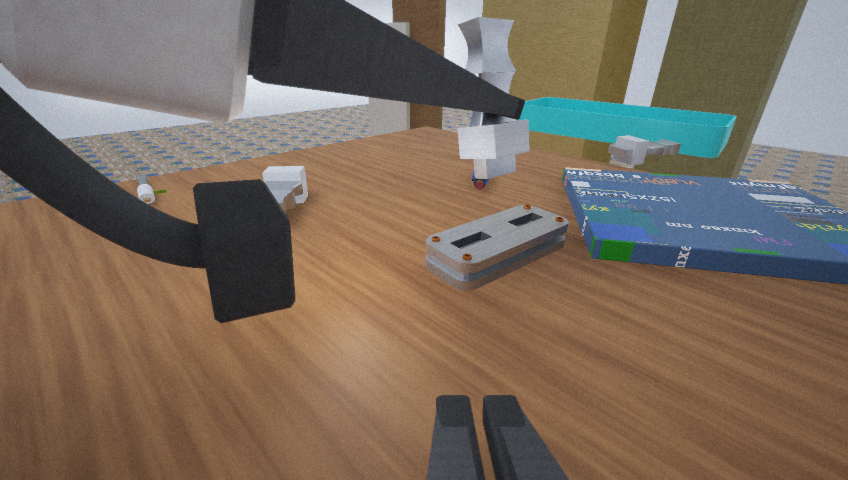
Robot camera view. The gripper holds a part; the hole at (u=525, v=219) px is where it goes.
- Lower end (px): (495, 175)
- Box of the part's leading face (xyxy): [476, 171, 514, 179]
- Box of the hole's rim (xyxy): [506, 212, 543, 226]
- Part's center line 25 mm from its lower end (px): (492, 119)
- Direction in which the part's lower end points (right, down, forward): [0.12, 0.95, 0.30]
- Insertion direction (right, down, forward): [-0.01, 0.89, 0.46]
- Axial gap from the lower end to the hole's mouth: 29.6 mm
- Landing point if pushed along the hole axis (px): (490, 231)
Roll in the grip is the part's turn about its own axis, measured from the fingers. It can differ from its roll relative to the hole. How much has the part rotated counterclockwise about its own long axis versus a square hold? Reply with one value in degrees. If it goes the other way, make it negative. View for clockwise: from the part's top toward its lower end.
11
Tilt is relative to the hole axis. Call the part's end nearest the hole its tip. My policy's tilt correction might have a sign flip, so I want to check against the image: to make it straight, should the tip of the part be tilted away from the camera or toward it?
The tip should be tilted away from the camera.
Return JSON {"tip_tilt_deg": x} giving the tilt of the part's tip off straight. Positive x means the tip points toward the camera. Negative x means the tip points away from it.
{"tip_tilt_deg": 8}
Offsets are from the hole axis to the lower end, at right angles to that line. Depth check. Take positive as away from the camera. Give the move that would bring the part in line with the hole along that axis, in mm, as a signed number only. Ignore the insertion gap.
+20.5
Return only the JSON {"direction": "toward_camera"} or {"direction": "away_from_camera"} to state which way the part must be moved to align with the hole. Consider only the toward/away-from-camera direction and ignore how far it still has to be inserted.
{"direction": "away_from_camera"}
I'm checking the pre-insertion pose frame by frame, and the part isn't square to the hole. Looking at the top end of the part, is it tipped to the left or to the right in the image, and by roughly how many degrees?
To the left, about 10°
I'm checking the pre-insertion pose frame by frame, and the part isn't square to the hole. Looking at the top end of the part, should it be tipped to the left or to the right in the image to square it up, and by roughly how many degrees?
To the right, about 10°
